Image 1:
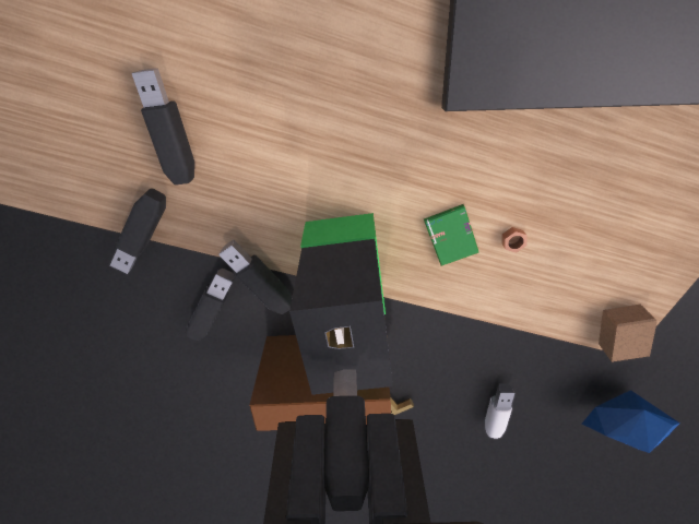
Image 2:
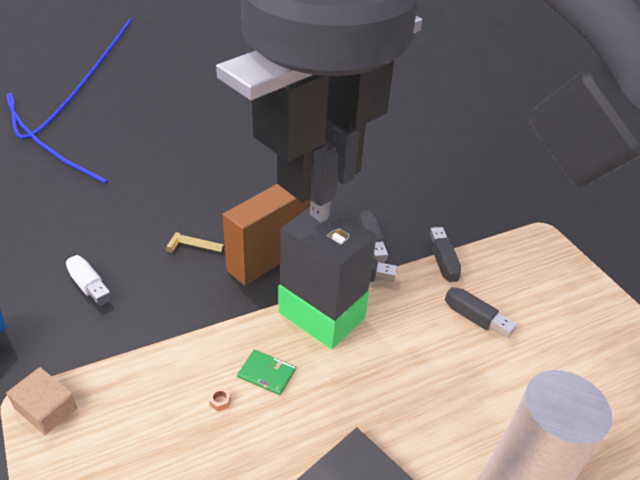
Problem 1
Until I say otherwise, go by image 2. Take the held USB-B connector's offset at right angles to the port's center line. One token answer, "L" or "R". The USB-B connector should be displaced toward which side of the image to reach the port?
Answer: R

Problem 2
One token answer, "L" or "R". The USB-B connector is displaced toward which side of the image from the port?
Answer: L

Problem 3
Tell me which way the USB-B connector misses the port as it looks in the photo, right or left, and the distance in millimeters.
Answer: Left, 10 millimeters

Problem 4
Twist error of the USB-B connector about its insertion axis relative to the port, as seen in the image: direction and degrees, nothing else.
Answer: clockwise 8°

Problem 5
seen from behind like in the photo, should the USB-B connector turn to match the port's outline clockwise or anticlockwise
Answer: anticlockwise

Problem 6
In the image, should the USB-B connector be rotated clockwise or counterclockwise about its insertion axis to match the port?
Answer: counterclockwise

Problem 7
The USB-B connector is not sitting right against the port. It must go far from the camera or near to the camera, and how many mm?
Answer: Near to the camera, by 7 mm.
